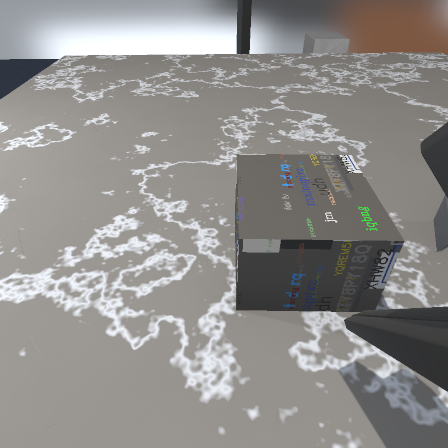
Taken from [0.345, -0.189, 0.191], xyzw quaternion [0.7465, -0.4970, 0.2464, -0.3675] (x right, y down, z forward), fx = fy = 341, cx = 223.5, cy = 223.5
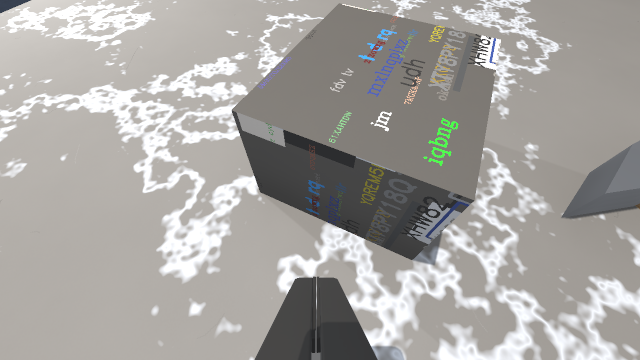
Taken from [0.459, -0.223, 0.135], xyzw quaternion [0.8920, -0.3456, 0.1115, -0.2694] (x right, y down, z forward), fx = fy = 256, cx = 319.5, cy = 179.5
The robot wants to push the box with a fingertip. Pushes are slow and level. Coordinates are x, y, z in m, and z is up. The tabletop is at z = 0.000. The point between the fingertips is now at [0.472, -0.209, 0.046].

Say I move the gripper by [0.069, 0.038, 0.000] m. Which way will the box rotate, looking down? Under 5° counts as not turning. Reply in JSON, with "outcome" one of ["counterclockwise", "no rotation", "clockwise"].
{"outcome": "no rotation"}

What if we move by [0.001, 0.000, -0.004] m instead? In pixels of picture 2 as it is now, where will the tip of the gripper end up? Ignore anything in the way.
[318, 282]

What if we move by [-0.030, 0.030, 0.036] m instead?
[120, 235]

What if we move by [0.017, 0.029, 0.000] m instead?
[298, 196]
